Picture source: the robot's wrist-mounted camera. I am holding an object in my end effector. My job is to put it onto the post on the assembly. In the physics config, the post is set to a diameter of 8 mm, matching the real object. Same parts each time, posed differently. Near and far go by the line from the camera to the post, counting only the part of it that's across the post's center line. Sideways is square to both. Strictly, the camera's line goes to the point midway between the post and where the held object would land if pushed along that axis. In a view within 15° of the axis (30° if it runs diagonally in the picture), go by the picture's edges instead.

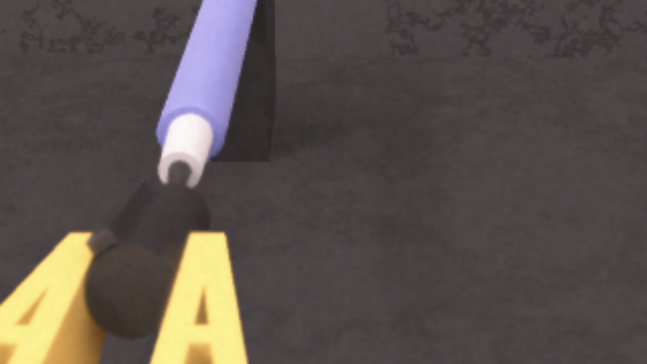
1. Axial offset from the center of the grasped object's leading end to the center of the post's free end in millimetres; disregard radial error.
11.9 mm

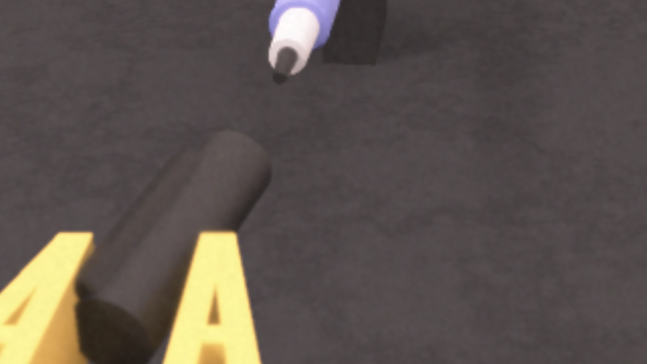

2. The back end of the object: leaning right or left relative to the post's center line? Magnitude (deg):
left, 10°

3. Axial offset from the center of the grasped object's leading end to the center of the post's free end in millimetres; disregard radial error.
40.9 mm

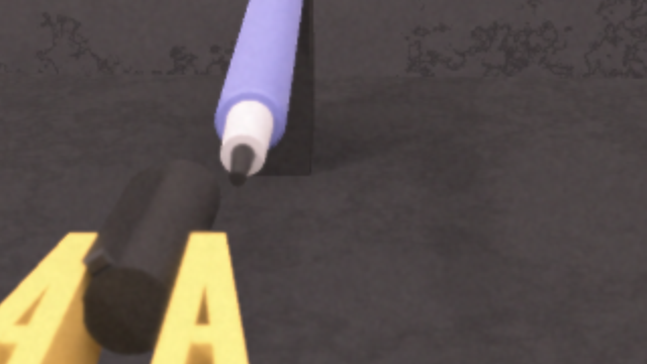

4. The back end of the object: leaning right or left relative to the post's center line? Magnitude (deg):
left, 3°

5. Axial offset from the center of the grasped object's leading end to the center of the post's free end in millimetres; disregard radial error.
3.5 mm

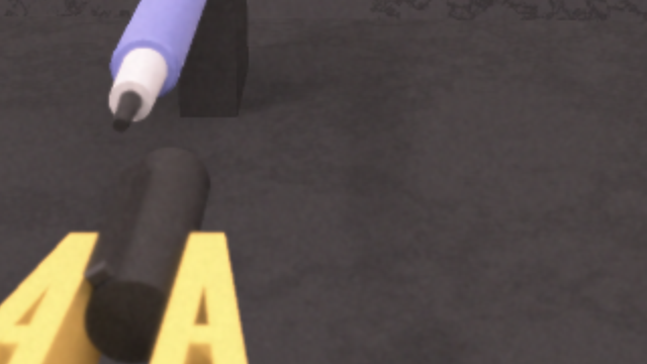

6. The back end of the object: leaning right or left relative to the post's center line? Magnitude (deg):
0°

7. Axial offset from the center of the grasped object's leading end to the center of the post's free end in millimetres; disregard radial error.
11.8 mm

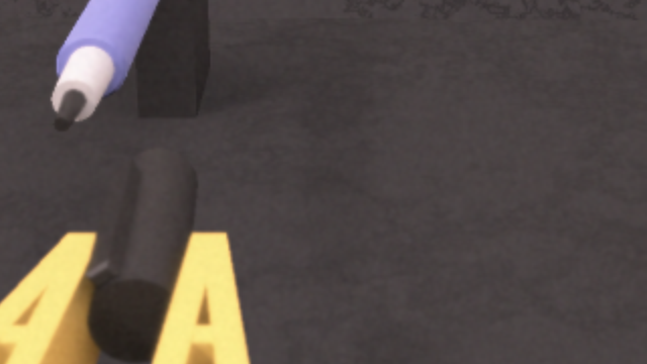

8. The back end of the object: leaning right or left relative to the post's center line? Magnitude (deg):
right, 3°

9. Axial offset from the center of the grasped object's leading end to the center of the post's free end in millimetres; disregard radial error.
8.9 mm

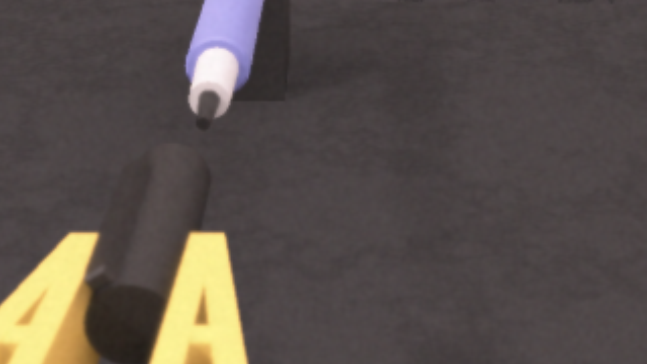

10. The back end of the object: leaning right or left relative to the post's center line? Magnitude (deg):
0°

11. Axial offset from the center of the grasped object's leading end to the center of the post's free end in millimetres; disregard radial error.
26.6 mm

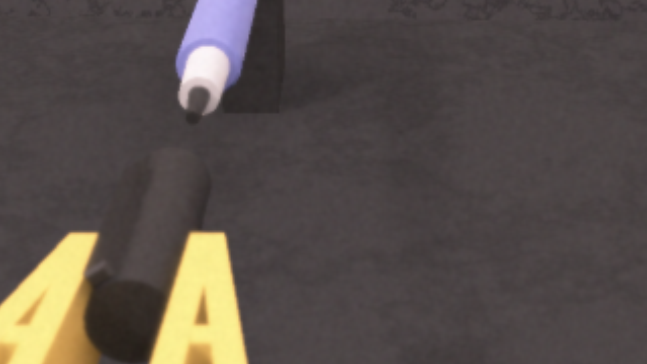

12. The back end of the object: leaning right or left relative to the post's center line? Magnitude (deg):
0°

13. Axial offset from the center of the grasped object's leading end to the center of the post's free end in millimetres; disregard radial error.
24.8 mm
